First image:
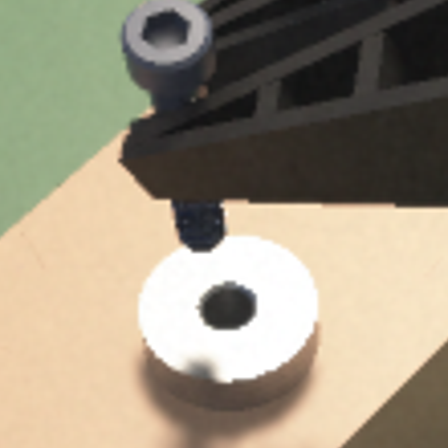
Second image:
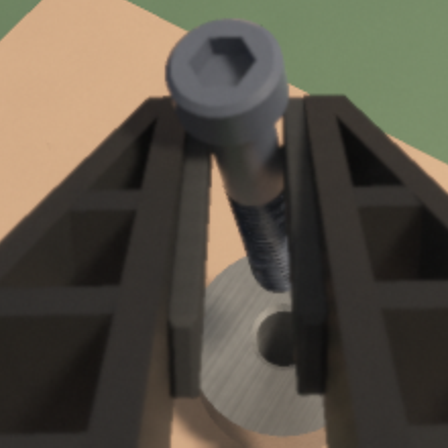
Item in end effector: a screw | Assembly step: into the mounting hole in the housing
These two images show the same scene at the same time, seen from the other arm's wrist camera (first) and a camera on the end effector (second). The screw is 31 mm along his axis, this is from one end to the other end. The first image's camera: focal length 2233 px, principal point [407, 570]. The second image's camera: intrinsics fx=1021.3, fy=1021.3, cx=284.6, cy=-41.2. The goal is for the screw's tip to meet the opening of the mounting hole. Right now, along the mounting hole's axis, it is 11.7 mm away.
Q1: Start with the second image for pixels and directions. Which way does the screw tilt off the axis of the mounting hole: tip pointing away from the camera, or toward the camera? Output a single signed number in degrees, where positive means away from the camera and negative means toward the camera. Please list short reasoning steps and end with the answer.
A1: If it were straight, the screw would be seen about 25° from end-on
It's seen about 25° from end-on
Its top leans 25 - 25 = 0°
=> 0
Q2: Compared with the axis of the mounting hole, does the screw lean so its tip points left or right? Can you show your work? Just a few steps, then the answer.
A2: Tip at [280, 267]
30 mm back along its center line: [224, 70]
If it were straight, that would be at [267, 64]
The difference has a component of 43.4 px left
At about 15.39 px/mm, that's 43.4 / 15.39 = 2.8 mm
Its top leans asin(2.8 / 30) = 5° that way, so its tip points right
=> Right
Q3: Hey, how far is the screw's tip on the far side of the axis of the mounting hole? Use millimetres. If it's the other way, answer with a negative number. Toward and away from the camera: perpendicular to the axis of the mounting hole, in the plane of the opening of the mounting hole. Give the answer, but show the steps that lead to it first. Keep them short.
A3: The second image: tip at [280, 267], mounting hole at [283, 336]
The first image: tip at [202, 232], mounting hole at [227, 306]
Let g be the gap along the axis, d the offset away from the second image's camera, and s the offset to the right in the second image
s ≈ 0.1 mm
In the second image it looks 5.6 mm out along the axis: 0.37 g + 0.93 d = 5.6
In the first image it looks 7.3 mm out along the axis: 0.6 g + 0.18 d + 0.78 s = 7.3
Solving: g = 11.6 mm, d = 1.4 mm
=> 1.4
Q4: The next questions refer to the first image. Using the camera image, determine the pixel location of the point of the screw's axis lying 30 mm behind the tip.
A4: [167, 37]
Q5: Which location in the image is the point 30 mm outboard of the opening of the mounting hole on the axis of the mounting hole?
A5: [199, 106]
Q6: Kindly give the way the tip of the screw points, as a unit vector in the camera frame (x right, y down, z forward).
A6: [0.02, 0.41, 0.91]
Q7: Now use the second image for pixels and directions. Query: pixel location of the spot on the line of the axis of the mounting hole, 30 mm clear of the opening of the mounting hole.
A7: [273, 175]
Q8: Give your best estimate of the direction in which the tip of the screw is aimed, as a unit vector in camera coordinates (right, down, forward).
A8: [0.12, 0.65, 0.75]
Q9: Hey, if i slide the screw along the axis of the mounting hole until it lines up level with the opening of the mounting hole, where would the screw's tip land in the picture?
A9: [283, 321]
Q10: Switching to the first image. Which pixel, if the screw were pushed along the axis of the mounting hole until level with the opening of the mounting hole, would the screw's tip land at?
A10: [213, 305]
